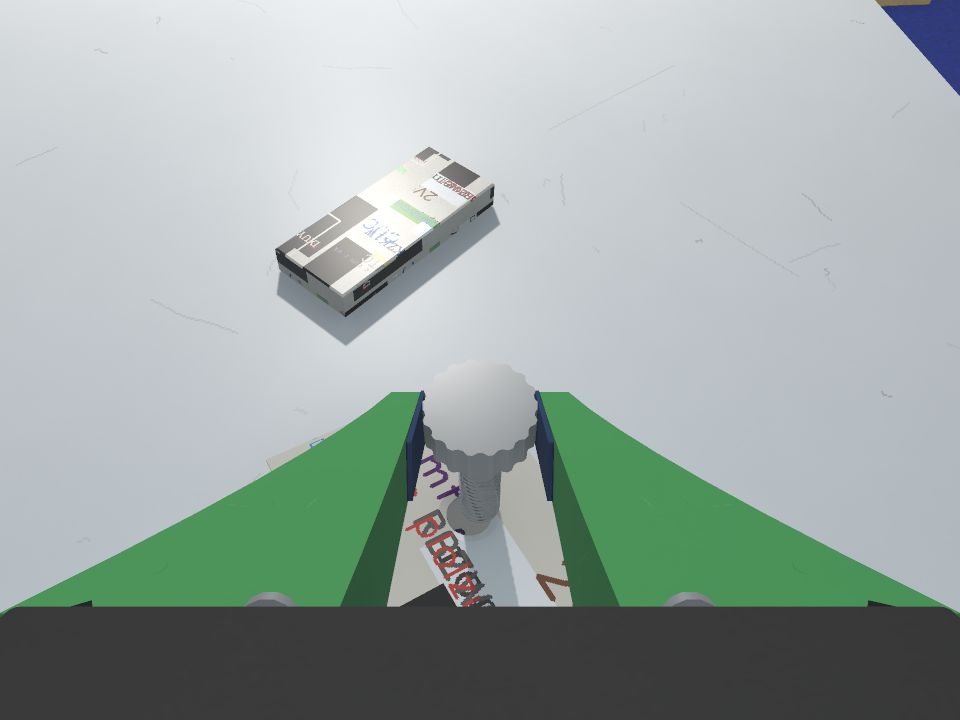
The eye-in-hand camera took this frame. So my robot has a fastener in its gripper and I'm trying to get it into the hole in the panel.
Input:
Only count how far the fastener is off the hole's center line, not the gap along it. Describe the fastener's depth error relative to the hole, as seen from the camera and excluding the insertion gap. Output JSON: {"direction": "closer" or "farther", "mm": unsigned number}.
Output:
{"direction": "farther", "mm": 1.6}

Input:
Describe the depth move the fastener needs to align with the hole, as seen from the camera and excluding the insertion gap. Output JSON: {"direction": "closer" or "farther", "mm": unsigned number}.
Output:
{"direction": "closer", "mm": 1.6}

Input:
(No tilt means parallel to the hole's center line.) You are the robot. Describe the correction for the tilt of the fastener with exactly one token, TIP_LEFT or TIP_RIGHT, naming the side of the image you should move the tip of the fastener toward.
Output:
TIP_LEFT

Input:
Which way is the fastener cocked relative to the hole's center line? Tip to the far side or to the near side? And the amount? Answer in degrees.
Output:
0 degrees

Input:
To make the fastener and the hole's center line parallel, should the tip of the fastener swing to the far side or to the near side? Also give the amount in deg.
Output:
0 degrees
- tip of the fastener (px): (479, 505)
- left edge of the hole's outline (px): (446, 511)
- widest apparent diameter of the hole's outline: 45 px
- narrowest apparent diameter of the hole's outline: 41 px
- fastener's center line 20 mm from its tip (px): (479, 462)
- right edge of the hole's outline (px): (491, 514)
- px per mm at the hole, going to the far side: 3.7
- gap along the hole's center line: 1.3 mm
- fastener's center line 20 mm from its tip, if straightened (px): (483, 462)
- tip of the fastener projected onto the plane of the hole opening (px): (479, 507)
